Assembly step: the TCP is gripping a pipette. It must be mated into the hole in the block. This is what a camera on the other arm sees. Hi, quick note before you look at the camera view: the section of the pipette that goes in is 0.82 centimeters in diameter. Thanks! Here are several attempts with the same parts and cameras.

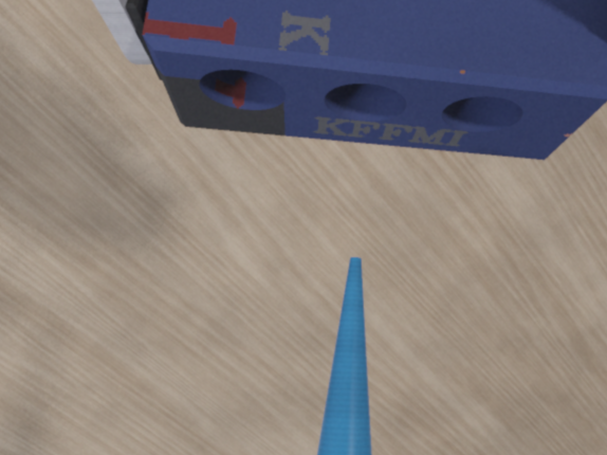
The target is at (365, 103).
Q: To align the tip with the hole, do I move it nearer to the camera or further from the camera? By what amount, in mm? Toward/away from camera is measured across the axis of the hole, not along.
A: 2.0 mm further

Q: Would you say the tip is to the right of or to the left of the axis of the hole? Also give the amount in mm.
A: 0.2 mm left

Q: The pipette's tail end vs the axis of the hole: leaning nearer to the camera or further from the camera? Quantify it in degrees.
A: 0°
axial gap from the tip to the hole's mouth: 25.8 mm

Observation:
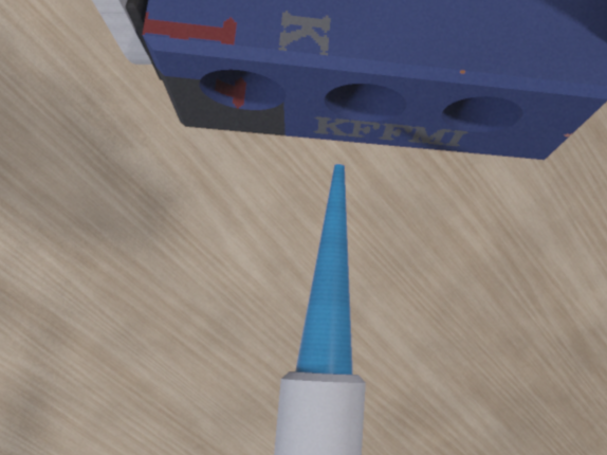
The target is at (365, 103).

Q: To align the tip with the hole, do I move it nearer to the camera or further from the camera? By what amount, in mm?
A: 0.4 mm nearer

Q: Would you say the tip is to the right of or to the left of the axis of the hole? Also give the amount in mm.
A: 3.5 mm left

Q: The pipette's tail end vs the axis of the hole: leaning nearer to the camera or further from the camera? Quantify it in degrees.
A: 3° further
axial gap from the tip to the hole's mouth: 10.8 mm

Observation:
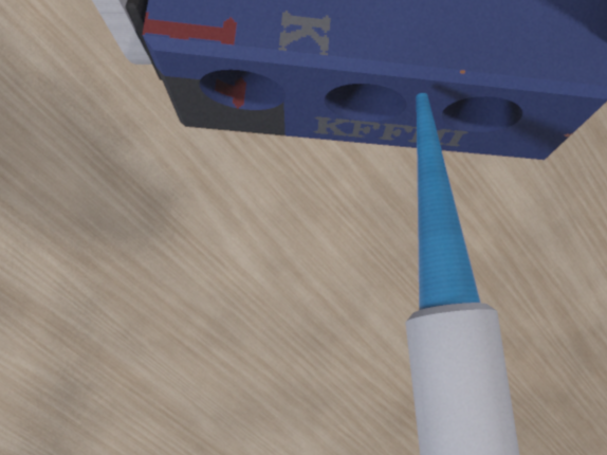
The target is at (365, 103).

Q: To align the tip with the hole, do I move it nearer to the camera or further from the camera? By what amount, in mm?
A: 8.7 mm further

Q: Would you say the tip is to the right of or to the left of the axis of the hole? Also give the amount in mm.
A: 8.5 mm right
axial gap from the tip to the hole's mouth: 2.7 mm

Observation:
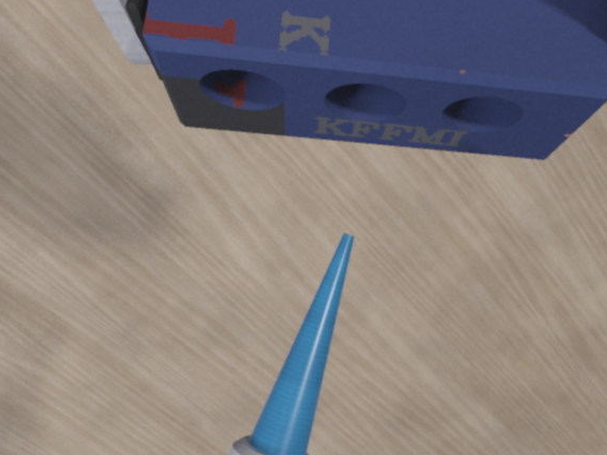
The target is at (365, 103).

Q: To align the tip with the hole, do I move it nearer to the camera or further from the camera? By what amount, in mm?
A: 2.5 mm further

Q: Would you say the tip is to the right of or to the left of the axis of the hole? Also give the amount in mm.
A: 1.3 mm left

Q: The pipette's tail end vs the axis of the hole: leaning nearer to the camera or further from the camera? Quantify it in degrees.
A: 9° further
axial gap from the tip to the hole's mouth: 22.4 mm

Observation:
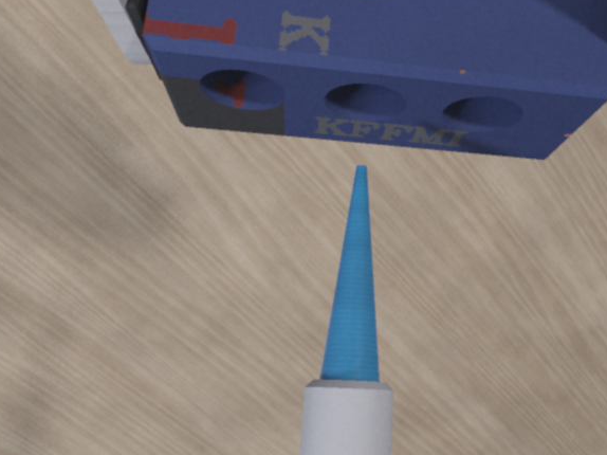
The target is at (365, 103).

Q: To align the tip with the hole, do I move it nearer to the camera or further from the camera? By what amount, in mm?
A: 2.4 mm further

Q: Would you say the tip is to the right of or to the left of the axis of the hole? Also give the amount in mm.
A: 0.1 mm left

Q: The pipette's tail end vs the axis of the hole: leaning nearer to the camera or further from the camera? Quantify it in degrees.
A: 0°
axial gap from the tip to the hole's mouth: 11.8 mm

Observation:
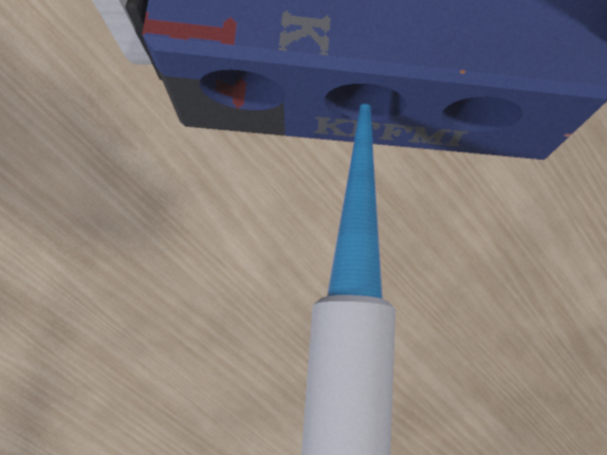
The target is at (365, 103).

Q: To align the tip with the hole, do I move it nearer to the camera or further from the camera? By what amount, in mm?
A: 0.0 mm

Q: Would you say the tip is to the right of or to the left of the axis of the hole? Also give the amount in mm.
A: 0.0 mm

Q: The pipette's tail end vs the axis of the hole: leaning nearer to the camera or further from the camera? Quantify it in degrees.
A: 0°
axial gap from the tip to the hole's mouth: 0.5 mm
